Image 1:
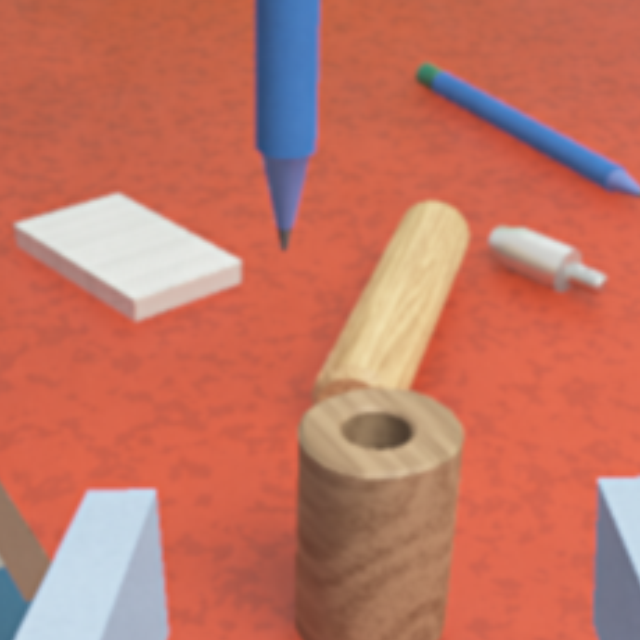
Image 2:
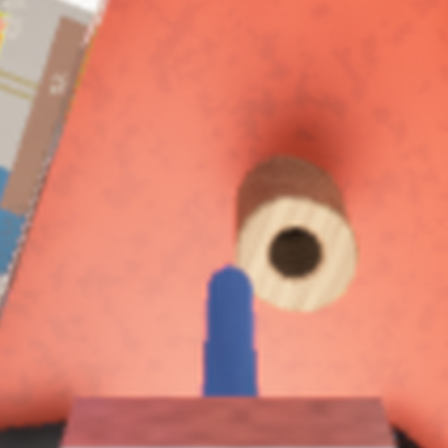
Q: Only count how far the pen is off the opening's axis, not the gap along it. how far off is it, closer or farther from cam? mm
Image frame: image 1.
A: closer, 6.4 mm

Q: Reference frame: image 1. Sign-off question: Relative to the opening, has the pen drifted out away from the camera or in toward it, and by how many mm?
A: In toward the camera, 6.4 mm

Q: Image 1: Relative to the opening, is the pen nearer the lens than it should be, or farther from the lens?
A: Nearer

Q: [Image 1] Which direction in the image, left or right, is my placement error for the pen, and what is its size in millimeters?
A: Left, 14.7 mm
